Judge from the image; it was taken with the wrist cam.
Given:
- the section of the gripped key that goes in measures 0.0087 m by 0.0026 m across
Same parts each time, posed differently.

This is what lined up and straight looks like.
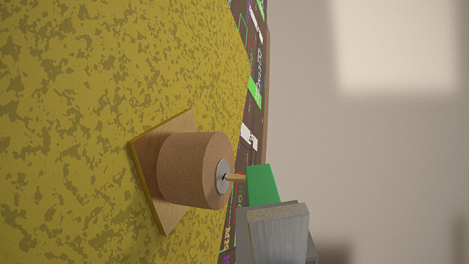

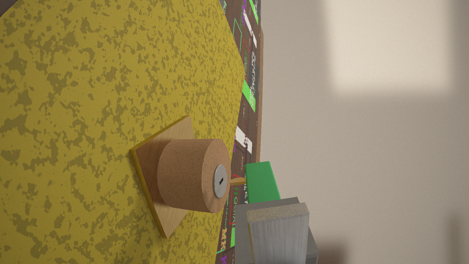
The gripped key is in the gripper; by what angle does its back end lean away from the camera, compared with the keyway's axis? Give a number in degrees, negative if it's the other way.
-18.6
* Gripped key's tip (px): (230, 181)
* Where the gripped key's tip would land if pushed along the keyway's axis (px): (221, 181)
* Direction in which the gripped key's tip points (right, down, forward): [-0.80, 0.21, 0.57]
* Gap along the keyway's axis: 0.008 m

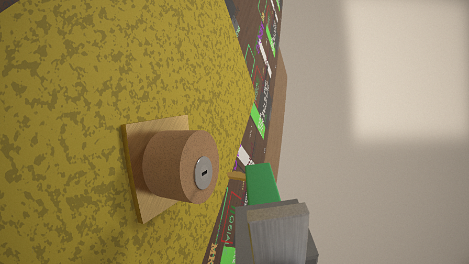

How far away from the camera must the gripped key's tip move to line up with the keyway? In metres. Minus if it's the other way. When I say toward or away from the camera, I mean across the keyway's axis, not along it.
-0.004

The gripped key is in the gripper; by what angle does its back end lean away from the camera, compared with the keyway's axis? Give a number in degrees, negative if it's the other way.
-8.0
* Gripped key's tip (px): (228, 174)
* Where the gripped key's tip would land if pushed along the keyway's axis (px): (206, 172)
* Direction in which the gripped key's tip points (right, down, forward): [-0.85, -0.02, 0.53]
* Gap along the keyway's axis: 0.021 m

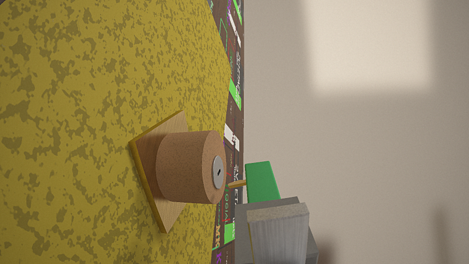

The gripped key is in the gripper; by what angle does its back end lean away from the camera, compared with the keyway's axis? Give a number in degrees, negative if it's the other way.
-17.3
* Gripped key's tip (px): (228, 185)
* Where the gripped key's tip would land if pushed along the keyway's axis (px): (217, 185)
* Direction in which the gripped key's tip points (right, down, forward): [-0.84, 0.29, 0.46]
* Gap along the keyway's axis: 0.010 m
